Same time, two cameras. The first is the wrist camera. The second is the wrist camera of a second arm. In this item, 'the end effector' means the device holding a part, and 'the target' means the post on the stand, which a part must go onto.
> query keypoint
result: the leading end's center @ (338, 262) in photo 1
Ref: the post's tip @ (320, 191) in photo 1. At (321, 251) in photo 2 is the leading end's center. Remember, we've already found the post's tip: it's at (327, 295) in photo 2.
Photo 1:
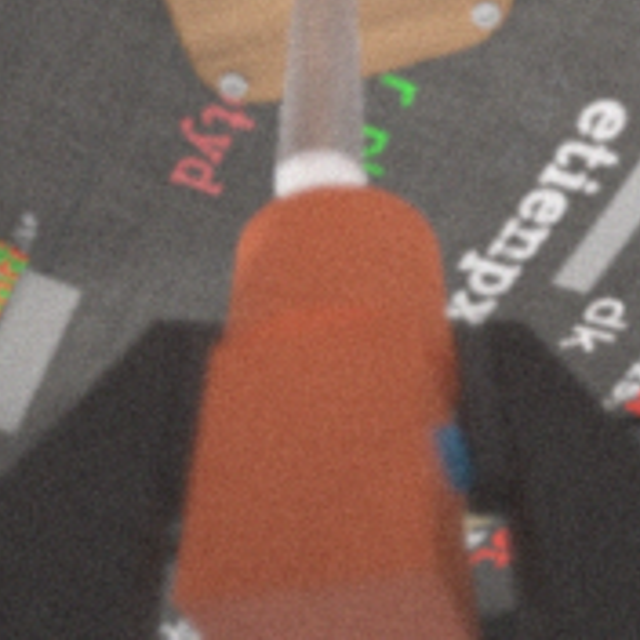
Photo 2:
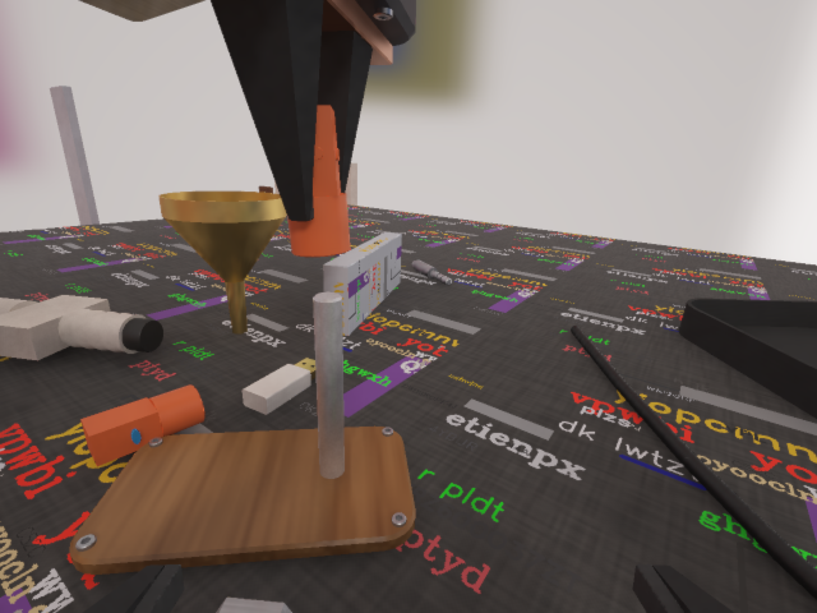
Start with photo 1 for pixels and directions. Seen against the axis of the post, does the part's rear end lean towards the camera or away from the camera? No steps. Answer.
towards
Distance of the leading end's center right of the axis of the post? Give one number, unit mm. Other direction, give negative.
2
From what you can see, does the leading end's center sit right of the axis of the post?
yes
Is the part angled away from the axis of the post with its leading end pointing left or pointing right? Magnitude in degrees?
right, 0.3 degrees
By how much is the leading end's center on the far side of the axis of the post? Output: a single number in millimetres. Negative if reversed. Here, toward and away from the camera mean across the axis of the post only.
-2
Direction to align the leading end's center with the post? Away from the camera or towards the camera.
away
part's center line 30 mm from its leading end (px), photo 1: (337, 570)
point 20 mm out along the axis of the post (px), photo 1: (316, 349)
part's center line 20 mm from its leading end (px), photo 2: (314, 174)
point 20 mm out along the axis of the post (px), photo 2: (325, 223)
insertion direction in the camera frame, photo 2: [-0.04, 0.94, 0.34]
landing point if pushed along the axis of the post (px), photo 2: (322, 293)
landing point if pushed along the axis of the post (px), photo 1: (338, 173)
